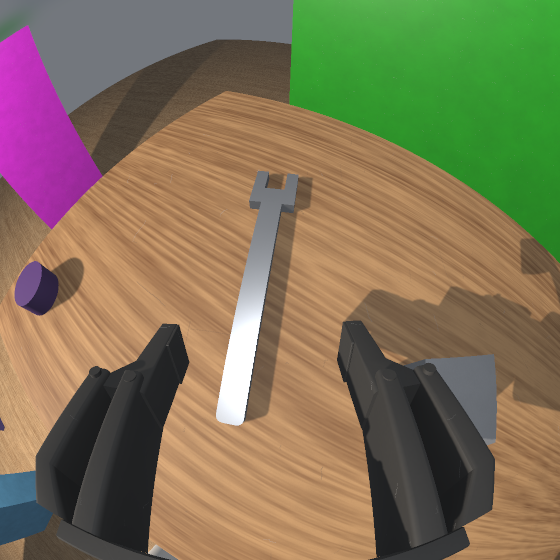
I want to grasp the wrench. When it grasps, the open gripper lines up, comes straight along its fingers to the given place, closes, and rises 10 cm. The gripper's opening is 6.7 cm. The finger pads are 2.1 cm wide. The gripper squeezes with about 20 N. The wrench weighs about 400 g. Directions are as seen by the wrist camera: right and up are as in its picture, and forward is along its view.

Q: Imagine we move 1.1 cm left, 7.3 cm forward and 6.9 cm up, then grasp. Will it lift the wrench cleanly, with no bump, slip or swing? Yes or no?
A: No

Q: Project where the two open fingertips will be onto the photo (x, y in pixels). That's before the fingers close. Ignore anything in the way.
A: [207, 223] and [299, 220]

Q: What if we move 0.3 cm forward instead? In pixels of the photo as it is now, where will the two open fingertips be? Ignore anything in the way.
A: [187, 343] and [337, 340]

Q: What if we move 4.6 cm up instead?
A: [183, 237] and [340, 233]

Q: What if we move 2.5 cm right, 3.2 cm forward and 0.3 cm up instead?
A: [248, 326] and [368, 321]
